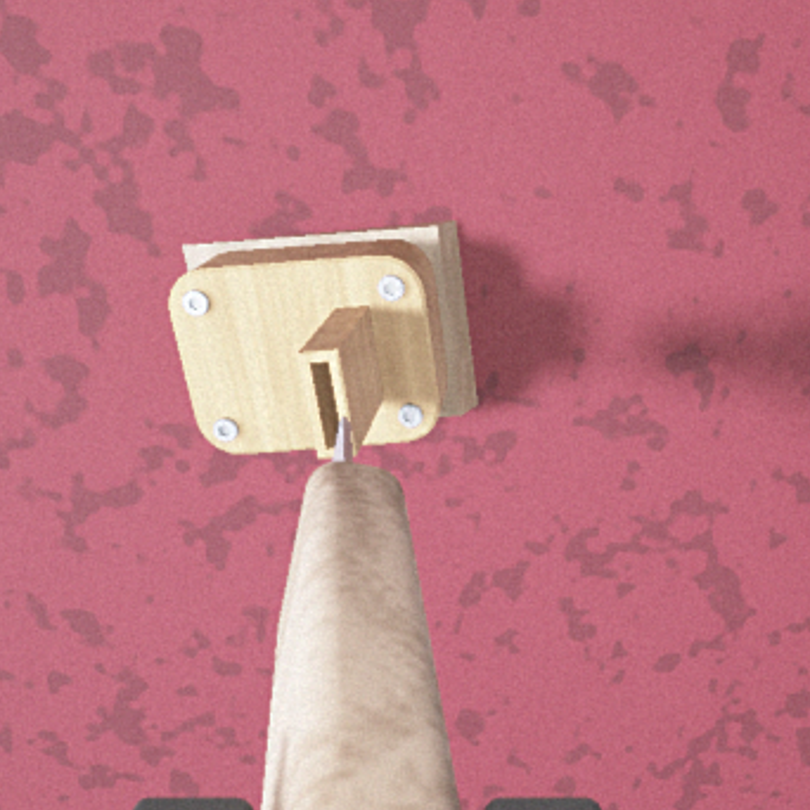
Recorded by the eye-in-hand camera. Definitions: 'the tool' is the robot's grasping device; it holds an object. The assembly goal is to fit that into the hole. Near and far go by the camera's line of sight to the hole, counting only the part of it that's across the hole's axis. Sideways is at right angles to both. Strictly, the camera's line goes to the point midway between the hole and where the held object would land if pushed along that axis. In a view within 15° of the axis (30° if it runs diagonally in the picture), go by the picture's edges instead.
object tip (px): (337, 445)
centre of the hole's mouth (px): (327, 406)
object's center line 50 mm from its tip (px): (341, 601)
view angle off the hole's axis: 22°
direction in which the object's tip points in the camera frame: [-0.22, -0.40, 0.89]
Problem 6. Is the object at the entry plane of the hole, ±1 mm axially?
no
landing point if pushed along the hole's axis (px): (350, 421)
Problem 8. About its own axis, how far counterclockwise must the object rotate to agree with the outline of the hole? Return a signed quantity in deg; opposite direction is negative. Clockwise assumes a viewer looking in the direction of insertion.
21
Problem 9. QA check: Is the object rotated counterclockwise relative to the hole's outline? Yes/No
No
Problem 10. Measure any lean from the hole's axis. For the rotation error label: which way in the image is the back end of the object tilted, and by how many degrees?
Right, 9°
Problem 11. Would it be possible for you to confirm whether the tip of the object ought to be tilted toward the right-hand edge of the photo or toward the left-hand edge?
It ought to be tilted toward the right-hand edge.
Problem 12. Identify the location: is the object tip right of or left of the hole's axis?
right
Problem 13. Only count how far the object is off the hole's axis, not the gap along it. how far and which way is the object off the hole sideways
4 mm right
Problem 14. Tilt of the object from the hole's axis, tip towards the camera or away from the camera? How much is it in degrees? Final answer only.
away, 7°
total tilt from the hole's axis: 11°
